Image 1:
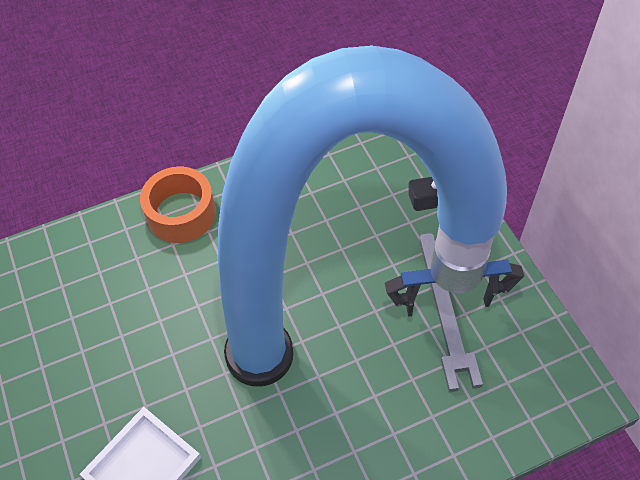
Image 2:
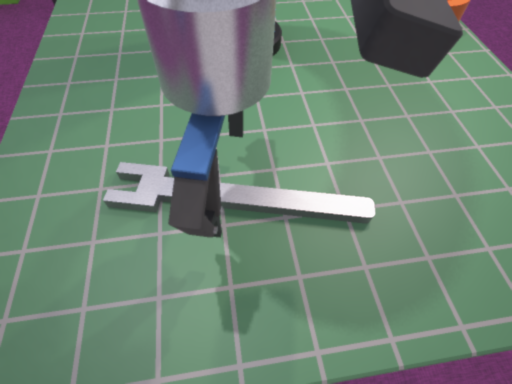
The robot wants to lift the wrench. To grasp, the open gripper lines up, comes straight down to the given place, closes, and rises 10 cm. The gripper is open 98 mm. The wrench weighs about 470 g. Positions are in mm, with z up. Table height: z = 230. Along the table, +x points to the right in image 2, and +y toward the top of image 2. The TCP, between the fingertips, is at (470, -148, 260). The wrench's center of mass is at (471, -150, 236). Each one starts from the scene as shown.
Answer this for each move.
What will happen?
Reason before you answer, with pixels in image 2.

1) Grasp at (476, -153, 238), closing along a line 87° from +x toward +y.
Open fingertips: (228, 248) and (238, 155)
Their height above the table: 8 mm
Way in: clear.
The fingers overlap it by 3 mm from their tips.
Width at the pads: 20 mm
Once gripped, the pads press on it head-on.
Weight: about 470 g
Center of mass: (228, 196), 5 mm horizontally from the middle of where it's gripped
The pads can hold that.
Answer: It's held firmly, and lifts cleanly.

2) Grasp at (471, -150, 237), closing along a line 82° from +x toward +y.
Open fingertips: (217, 245) and (237, 154)
Their height above the table: 7 mm
Way in: clear.
The fingers overlap it by 4 mm from their tips.
Width at the pads: 19 mm
Once gripped, the pads press on it head-on.
Weight: about 470 g
Center of mass: (228, 196), 0 mm horizontally from the middle of where it's gripped
The pads can hold that.
Answer: It's held firmly, and lifts cleanly.

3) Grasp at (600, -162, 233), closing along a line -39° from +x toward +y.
Open fingertips: (325, 182) and (425, 242)
Their height above the table: 3 mm
Way in: clear.
The fingers overlap it by 8 mm from their tips.
They only catch its edge, so the first finger pushes it aside.
Answer: A finger catches its edge, and pushes it aside.

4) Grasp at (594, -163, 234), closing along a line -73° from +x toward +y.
Open fingertips: (342, 168) and (395, 260)
Their height above the table: 4 mm
Way in: clear.
The fingers overlap it by 7 mm from their tips.
Width at the pads: 21 mm
Once gripped, the pads press on it about 10° from head-on.
Weight: about 470 g
Center of mass: (228, 196), 123 mm horizontally from the middle of where it's gripped
That's more twist than the pads can resist.
Answer: It swings in the fingers, since they grip too far from its center of mass.

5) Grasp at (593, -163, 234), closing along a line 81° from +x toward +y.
Open fingertips: (367, 263) and (364, 168)
Their height above the table: 4 mm
Way in: clear.
The fingers overlap it by 7 mm from their tips.
Width at the pads: 19 mm
Once gripped, the pads press on it head-on.
Weight: about 470 g
Center of mass: (228, 196), 123 mm horizontally from the middle of where it's gripped
That's more twist than the pads can resist.
Answer: It swings in the fingers, since they grip too far from its center of mass.

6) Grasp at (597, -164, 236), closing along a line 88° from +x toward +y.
Open fingertips: (381, 264) and (361, 167)
Their height above the table: 6 mm
Way in: clear.
The fingers overlap it by 5 mm from their tips.
Width at the pads: 19 mm
Once gripped, the pads press on it head-on.
Weight: about 470 g
Center of mass: (228, 196), 125 mm horizontally from the middle of where it's gripped
That's more twist than the pads can resist.
Answer: It swings in the fingers, since they grip too far from its center of mass.

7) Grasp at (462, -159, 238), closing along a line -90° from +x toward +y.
Open fingertips: (213, 255) and (221, 160)
Their height above the table: 8 mm
Way in: clear.
The fingers overlap it by 4 mm from their tips.
Width at the pads: 19 mm
Once gripped, the pads press on it head-on.
Weight: about 470 g
Center of mass: (228, 196), 9 mm horizontally from the middle of where it's gripped
The pads can hold that.
Answer: It's held firmly, and lifts cleanly.

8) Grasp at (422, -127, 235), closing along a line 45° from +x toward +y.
Open fingertips: (131, 206) and (216, 148)
Their height above the table: 5 mm
Way in: a finger hits the wrench at (129, 203).
Answer: A finger hits the wrench on the way in.
